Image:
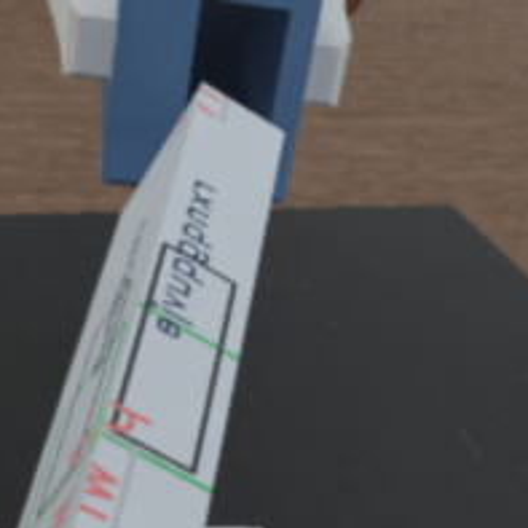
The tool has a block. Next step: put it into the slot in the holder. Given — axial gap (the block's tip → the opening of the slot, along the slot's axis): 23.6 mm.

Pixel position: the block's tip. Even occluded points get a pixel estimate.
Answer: (201, 171)
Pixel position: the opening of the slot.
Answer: (232, 87)
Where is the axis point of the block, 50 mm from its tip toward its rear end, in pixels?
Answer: (123, 458)
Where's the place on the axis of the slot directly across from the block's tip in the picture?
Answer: (246, 154)
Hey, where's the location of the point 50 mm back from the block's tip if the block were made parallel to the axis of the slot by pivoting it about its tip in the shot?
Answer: (229, 386)
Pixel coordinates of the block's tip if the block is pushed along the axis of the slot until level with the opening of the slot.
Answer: (191, 102)
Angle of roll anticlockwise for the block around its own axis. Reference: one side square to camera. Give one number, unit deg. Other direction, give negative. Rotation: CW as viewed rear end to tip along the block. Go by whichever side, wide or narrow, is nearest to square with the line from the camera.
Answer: -16.5
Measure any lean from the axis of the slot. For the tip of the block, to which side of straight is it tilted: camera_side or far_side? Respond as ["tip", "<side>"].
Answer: ["tip", "camera_side"]
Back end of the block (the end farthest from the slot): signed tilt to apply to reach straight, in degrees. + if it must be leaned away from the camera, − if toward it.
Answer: -7.2°
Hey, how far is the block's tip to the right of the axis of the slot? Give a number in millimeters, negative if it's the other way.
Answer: -5.4
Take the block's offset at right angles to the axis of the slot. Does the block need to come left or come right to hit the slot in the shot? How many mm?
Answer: Right, 5.4 mm
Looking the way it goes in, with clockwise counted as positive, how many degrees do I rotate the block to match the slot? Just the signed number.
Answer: -21.9
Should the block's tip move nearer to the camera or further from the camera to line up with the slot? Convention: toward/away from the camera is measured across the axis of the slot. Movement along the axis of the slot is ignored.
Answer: Nearer
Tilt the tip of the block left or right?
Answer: Left
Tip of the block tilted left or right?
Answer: Right
